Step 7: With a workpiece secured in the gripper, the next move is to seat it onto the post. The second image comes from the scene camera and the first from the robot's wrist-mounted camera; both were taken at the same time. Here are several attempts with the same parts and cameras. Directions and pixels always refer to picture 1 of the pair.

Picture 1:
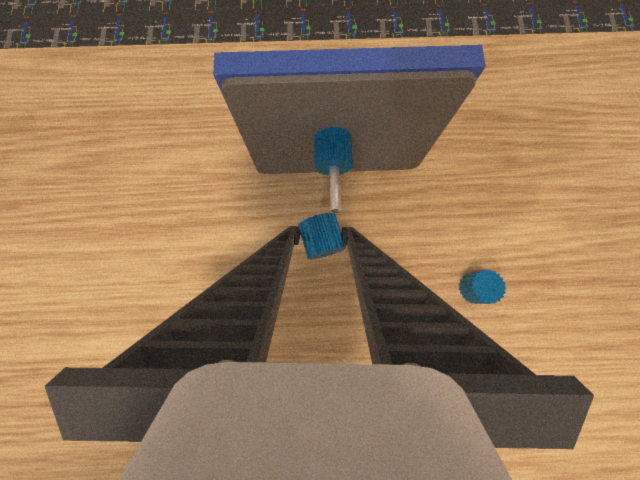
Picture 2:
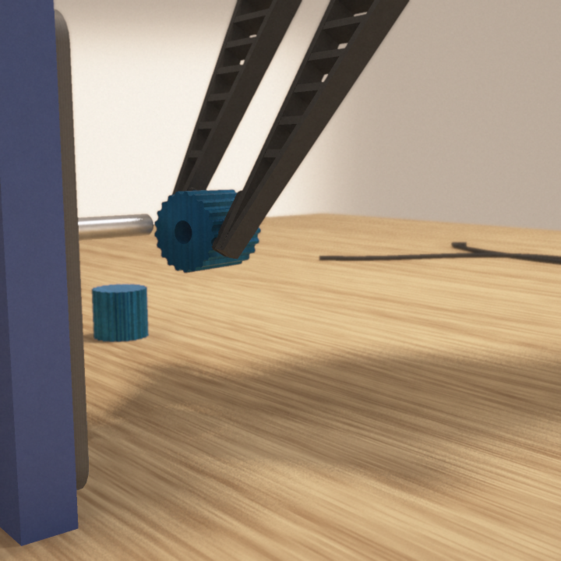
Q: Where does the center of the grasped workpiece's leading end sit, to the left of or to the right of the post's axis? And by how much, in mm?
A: Left, 11 mm
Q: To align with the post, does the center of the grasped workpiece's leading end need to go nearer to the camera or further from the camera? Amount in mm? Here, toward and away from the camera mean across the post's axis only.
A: Nearer, 1 mm
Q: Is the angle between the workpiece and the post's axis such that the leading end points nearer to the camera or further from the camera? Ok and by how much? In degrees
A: Nearer, 1 degree
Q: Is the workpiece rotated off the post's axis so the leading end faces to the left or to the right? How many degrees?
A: Left, 14 degrees

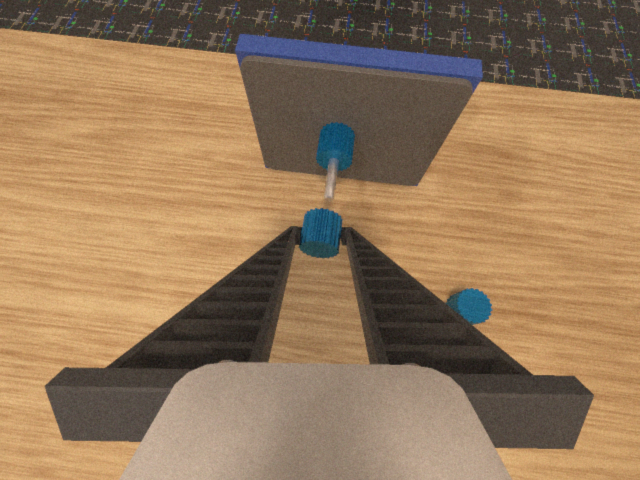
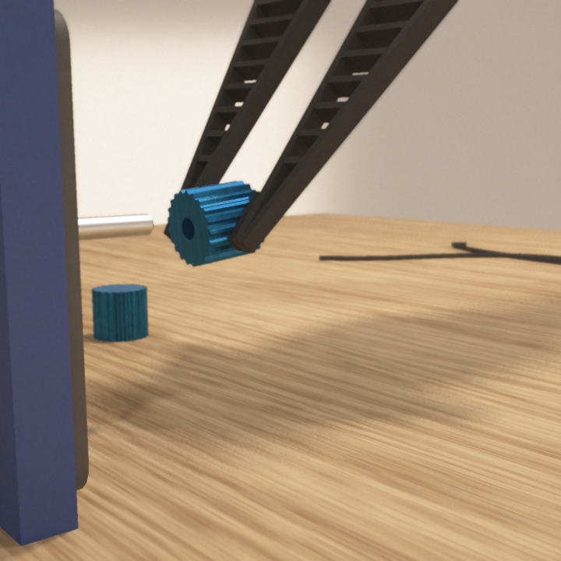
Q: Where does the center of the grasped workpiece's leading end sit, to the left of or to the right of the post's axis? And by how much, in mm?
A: Left, 2 mm
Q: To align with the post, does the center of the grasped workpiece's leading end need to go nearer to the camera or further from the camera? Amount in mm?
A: Nearer, 2 mm
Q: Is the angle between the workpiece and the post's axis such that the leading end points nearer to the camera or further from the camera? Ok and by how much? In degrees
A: Further, 6 degrees

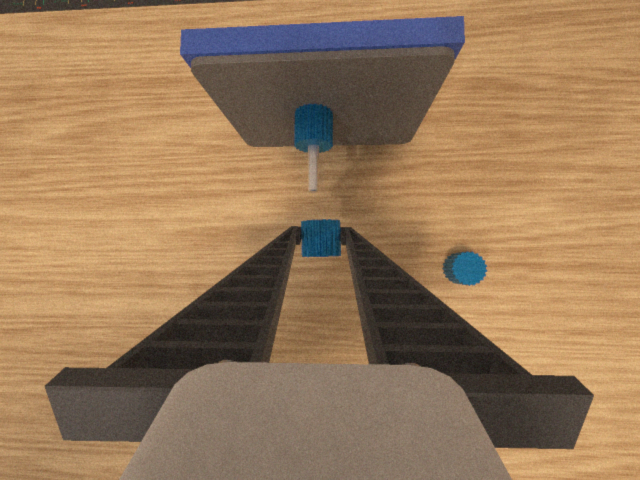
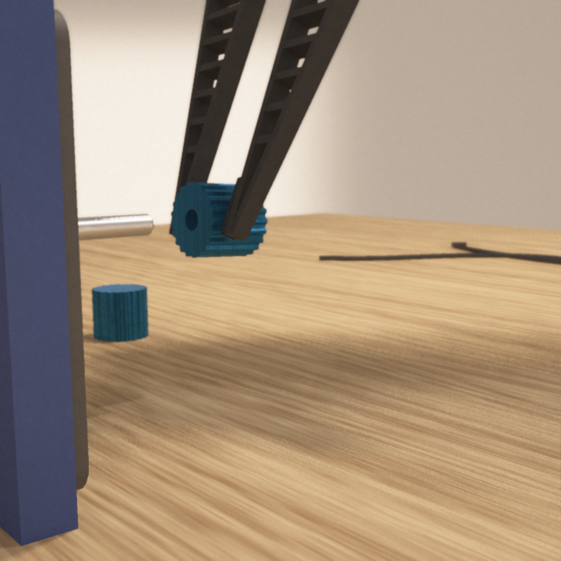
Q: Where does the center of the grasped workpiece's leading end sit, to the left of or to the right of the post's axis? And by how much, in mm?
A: Right, 4 mm
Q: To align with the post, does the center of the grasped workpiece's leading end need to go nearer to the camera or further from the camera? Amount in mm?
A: 0 mm
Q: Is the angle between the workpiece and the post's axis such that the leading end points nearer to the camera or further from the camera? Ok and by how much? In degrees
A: Nearer, 3 degrees
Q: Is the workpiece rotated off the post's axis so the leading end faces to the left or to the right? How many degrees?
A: Left, 2 degrees
